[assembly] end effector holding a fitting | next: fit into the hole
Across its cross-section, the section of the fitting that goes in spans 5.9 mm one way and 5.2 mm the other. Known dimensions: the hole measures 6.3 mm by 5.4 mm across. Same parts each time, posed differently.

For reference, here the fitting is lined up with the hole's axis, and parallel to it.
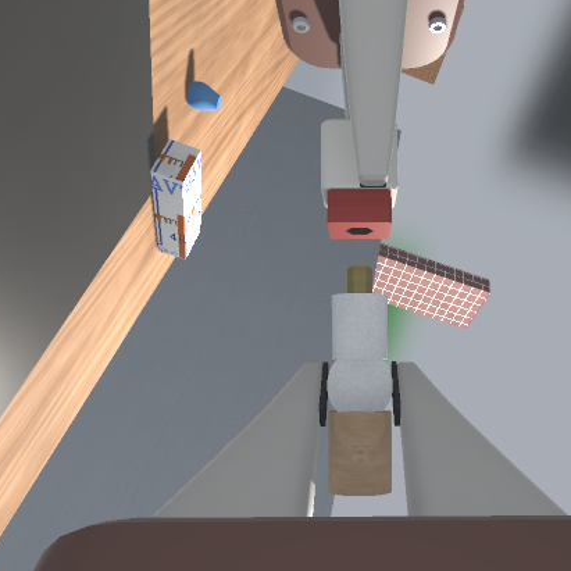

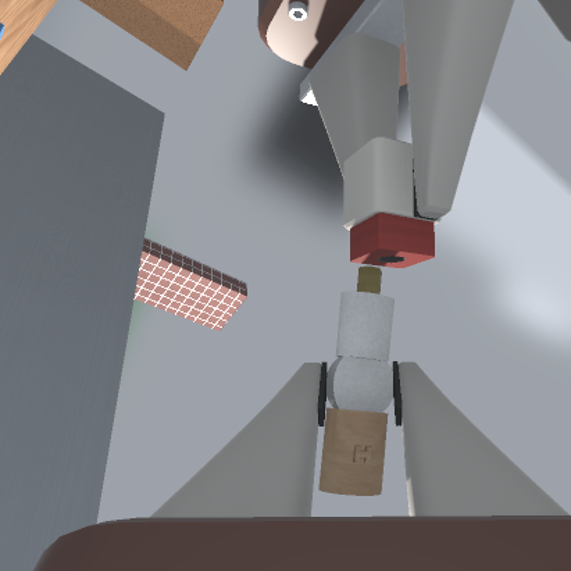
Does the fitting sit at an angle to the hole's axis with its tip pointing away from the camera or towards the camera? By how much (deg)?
away, 3°
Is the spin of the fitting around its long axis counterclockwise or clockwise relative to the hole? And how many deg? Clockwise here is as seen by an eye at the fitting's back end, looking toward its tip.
counterclockwise, 10°
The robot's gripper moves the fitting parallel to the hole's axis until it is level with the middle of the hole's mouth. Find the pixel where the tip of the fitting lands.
(370, 267)
